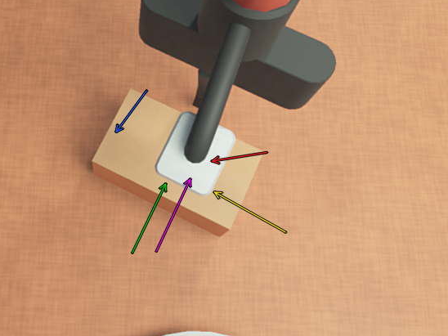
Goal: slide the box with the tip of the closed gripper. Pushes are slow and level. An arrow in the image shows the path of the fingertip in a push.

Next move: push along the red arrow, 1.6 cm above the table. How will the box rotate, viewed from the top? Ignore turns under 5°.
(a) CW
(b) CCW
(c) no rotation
a
